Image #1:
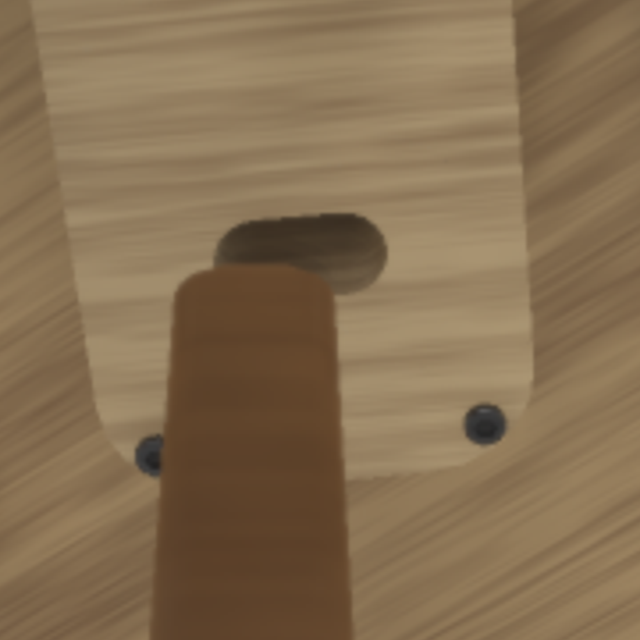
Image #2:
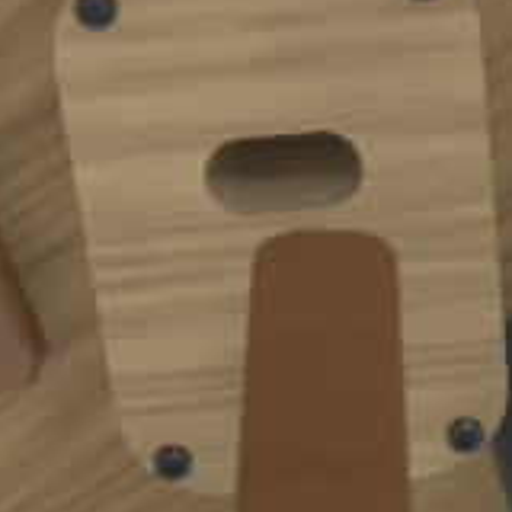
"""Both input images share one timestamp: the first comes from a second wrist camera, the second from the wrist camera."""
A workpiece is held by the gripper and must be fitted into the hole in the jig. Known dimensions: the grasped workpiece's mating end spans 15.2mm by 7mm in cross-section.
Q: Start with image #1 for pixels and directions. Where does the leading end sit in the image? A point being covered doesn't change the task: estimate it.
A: (254, 283)

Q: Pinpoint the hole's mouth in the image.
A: (300, 257)

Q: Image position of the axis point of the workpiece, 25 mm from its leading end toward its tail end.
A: (253, 419)

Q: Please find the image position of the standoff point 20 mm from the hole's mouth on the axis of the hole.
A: (303, 356)

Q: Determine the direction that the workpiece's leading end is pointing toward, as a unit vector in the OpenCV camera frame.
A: [-0.06, -0.47, 0.88]

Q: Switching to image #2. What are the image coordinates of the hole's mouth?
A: (284, 173)

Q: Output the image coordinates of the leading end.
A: (325, 246)

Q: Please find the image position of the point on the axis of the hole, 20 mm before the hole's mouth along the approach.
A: (279, 258)

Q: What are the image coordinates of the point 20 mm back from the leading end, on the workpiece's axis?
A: (324, 341)

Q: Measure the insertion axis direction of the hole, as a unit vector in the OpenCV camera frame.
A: [-0.06, -0.47, 0.88]

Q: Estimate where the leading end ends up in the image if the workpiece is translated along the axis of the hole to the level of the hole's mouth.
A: (325, 198)

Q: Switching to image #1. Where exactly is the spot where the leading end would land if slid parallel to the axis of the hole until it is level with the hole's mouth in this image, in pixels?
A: (255, 230)

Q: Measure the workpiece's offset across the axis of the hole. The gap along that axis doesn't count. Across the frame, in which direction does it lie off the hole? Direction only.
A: left

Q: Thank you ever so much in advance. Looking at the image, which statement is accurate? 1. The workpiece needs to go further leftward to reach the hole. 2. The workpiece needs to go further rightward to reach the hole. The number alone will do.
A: 2

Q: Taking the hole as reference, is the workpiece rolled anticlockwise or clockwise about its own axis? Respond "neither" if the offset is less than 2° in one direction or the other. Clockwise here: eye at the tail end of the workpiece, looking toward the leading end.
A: Clockwise

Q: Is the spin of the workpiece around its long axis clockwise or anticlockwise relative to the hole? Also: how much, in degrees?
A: 6° clockwise

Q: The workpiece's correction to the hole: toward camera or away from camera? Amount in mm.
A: Away from camera, 3 mm.

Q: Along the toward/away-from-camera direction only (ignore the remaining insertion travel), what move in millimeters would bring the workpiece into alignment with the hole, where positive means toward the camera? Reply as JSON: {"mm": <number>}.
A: {"mm": -3}

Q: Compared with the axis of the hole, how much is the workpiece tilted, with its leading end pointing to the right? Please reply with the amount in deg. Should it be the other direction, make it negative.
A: 0
